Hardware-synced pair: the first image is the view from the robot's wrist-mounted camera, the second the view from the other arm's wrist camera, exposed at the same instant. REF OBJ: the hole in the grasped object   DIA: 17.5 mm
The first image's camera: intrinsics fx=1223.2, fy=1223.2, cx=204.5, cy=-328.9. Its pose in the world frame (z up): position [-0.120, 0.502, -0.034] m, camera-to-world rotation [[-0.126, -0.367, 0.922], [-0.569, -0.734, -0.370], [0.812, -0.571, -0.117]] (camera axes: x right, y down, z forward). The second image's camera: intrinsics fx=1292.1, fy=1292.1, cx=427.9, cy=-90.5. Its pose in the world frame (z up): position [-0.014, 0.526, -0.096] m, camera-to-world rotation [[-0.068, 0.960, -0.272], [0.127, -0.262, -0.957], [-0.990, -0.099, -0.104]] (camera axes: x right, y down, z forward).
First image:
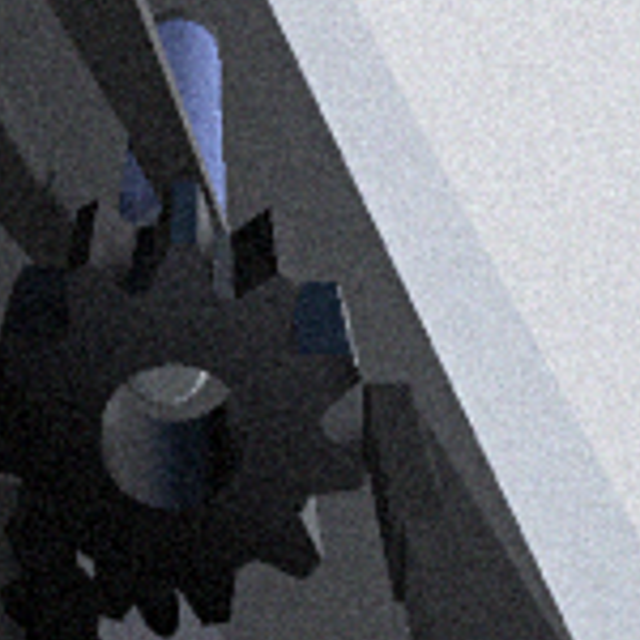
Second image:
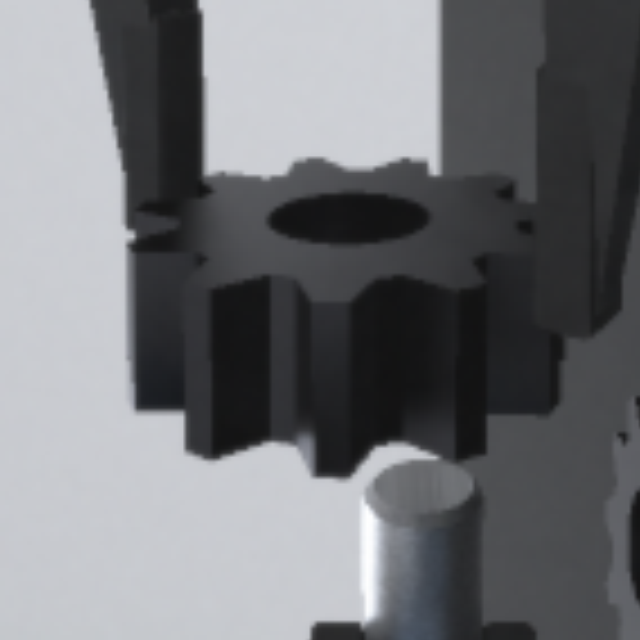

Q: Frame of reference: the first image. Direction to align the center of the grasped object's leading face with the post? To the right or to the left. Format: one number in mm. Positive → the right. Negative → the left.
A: -1.6

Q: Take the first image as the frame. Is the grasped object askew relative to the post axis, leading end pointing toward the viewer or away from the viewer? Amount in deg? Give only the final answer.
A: toward, 1 degree

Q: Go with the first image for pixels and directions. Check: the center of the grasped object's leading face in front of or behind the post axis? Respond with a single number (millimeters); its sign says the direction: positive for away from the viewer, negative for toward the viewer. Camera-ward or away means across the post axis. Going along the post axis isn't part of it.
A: -12.3

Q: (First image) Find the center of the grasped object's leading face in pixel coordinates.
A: (175, 355)

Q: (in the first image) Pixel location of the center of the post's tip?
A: (163, 363)

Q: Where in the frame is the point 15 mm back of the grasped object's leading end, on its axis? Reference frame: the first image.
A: (173, 429)

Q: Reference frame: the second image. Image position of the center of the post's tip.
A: (423, 485)

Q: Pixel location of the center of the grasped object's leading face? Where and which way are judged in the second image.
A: (349, 365)

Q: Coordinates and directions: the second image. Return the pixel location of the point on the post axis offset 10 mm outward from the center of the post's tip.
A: (423, 402)

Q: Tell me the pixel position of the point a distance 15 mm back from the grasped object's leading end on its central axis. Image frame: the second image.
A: (349, 229)

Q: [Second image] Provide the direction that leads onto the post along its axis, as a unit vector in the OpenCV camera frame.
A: [0.00, 1.00, 0.10]

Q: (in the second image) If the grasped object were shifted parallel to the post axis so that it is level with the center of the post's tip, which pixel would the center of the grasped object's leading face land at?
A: (350, 532)

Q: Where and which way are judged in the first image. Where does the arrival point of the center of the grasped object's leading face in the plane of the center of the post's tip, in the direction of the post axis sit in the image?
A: (178, 281)

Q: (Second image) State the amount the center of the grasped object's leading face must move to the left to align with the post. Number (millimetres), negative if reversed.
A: -8.3
